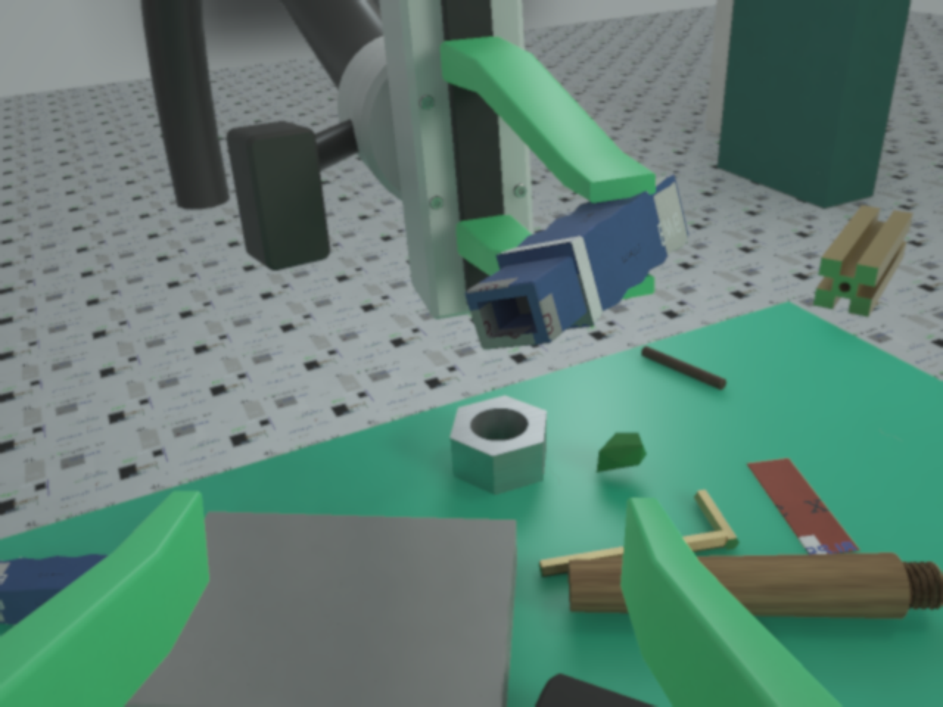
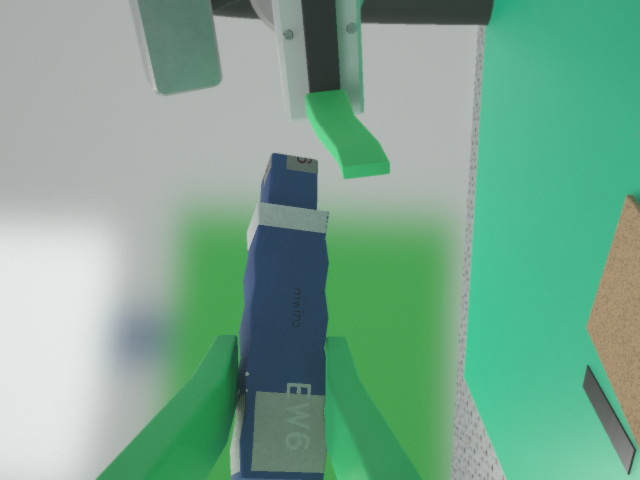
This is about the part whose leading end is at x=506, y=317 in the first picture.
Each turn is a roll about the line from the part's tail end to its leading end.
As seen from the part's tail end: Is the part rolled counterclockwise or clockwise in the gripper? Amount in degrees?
Clockwise, 15°

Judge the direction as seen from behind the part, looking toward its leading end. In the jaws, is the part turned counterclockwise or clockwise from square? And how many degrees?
Clockwise, 15°

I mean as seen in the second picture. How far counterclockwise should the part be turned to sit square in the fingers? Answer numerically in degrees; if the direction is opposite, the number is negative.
15

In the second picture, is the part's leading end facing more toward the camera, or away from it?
Away

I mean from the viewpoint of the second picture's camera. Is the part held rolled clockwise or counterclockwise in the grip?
Clockwise
